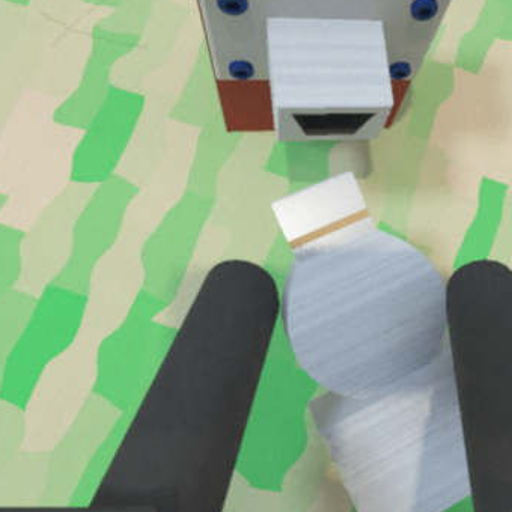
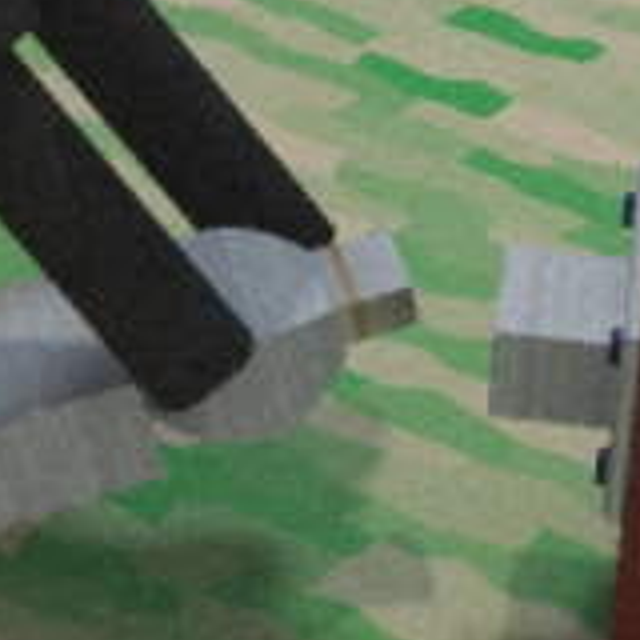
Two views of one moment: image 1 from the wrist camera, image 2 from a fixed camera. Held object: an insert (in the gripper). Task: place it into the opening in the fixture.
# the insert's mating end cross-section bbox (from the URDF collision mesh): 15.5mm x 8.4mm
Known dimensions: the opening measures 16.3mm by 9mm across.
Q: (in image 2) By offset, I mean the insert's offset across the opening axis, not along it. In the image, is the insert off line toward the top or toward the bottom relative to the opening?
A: Toward the top
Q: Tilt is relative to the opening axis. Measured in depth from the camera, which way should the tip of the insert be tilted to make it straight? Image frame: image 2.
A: Toward the camera
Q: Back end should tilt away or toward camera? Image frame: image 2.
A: away
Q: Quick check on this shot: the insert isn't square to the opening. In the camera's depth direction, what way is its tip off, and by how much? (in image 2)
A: Away from the camera, 8°
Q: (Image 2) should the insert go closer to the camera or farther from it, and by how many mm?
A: closer to the camera, 3.9 mm
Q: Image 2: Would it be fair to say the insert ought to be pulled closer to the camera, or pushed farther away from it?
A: pulled
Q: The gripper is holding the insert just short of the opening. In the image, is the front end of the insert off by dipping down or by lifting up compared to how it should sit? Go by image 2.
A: up
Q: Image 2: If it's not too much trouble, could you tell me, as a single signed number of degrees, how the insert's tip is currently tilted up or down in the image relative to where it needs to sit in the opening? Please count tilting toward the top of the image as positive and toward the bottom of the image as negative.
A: +23°
